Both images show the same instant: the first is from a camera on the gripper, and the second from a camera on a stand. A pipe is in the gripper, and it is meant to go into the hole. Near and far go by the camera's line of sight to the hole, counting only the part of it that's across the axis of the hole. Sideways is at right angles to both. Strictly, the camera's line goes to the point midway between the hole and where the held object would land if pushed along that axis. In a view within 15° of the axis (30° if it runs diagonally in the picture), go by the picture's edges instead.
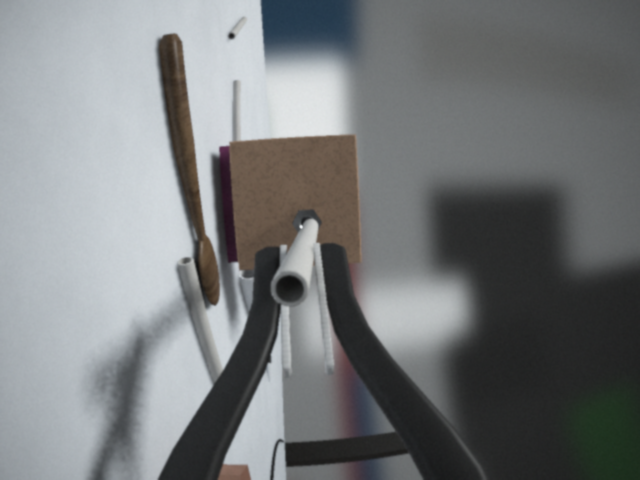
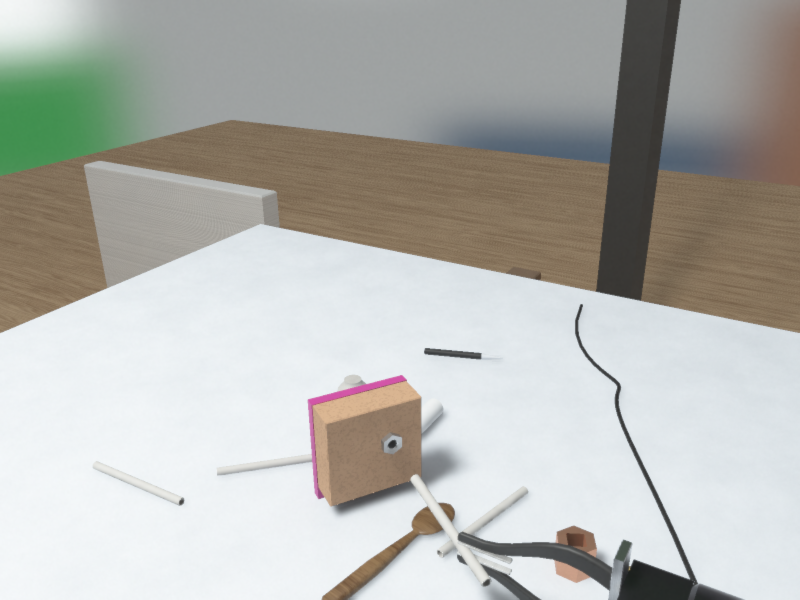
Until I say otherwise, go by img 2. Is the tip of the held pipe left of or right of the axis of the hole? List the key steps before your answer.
Tip at (414,478), hole at (392,444)
Gap along the axis ≈ 45.1 mm
Pushed straight in, it lands at (388,445)
Its miss has a component of 4.0 px left
Scale that way ≈ 1.29 px/mm
Offset = 4.0 / 1.29 = 3.1 mm
Answer: Left

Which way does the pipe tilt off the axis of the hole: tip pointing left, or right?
Right

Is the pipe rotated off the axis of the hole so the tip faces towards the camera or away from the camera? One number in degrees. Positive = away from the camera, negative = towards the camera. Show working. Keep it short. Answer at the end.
Tip at (414,478)
50 mm back along its center line: (447,525)
If it were straight, that would be at (448,520)
The difference has a component of 2.8 px away from the camera
At about 1.0 px/mm, that's 2.8 / 1.0 = 2.8 mm
Its rear end leans asin(2.8 / 50) = 3° that way, so its tip points towards the camera
Answer: -3

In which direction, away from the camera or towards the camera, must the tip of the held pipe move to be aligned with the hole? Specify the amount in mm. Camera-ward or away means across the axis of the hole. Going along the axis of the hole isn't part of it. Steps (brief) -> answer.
Tip at (414,478), hole at (392,444)
Gap along the axis ≈ 45.1 mm
Pushed straight in, it lands at (388,445)
Its miss has a component of 2.2 px towards the camera
Scale that way ≈ 0.96 px/mm
Offset = 2.2 / 0.96 = 2.3 mm
Answer: 2.3 mm away
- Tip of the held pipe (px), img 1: (310,226)
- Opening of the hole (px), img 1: (307,223)
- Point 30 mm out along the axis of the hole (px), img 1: (309,230)
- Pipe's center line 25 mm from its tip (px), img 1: (308,233)
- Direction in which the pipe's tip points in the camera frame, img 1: [0.02, -0.14, 0.99]
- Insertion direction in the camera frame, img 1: [-0.06, -0.15, 0.99]
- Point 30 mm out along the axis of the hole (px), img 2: (410,466)
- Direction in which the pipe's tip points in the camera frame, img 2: [-0.42, -0.44, 0.79]
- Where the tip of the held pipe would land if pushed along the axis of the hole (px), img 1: (307,216)
